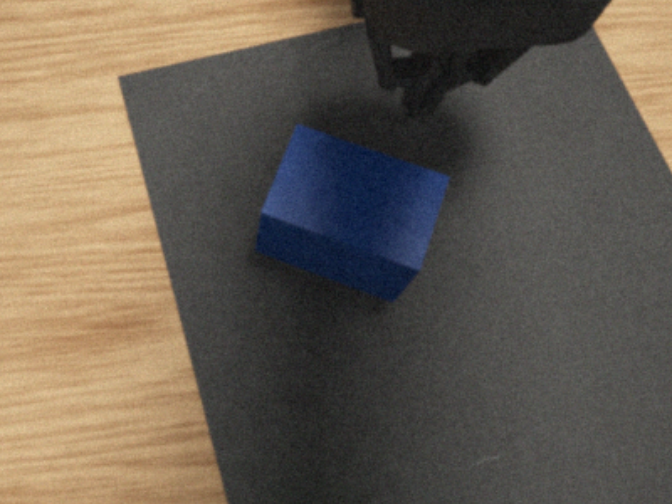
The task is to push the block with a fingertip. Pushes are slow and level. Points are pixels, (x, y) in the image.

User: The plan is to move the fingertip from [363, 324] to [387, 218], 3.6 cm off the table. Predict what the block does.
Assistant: It slides, and turns counterclockwise by about 30° (seen from above).
